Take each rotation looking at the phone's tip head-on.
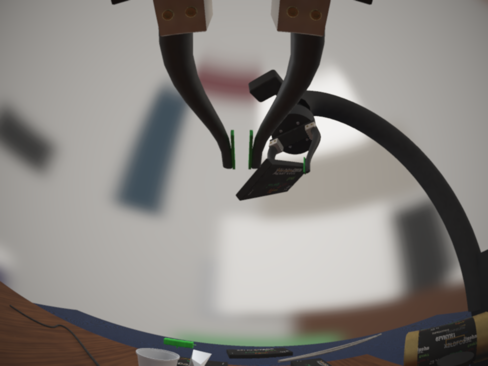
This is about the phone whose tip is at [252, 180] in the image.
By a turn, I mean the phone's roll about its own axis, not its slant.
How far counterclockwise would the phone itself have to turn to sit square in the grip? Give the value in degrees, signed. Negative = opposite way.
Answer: -26
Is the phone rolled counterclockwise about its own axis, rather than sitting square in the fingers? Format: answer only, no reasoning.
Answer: Yes
